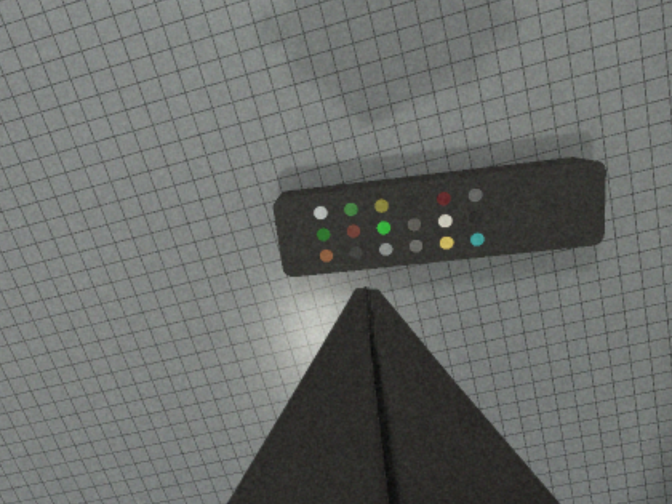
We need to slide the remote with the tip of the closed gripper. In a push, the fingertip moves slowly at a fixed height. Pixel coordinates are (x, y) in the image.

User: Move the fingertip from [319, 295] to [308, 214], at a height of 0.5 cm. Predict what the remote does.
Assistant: It slides, and turns clockwise by about 20° (seen from above).
